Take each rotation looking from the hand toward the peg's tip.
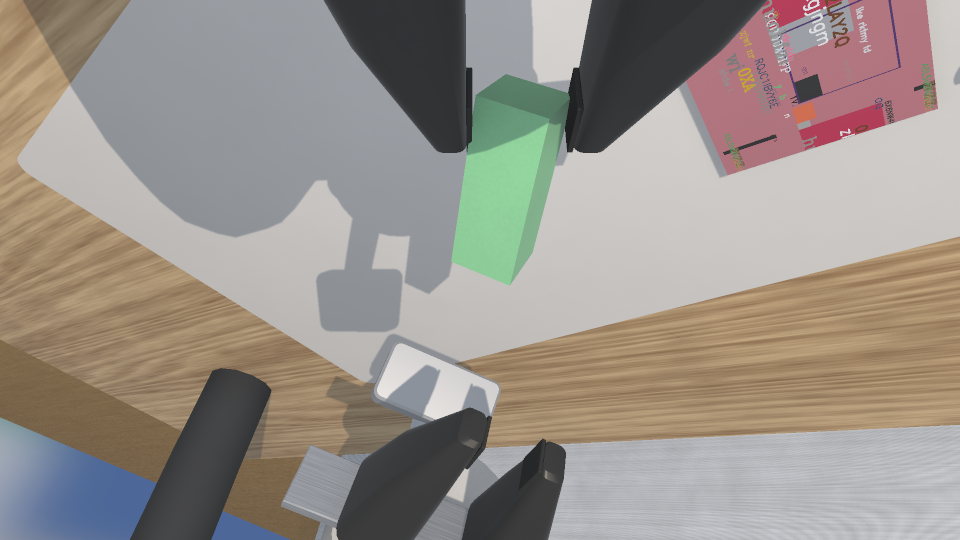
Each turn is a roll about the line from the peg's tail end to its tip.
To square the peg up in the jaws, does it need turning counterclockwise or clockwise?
Counterclockwise
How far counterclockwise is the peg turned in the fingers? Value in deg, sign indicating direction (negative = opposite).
-26
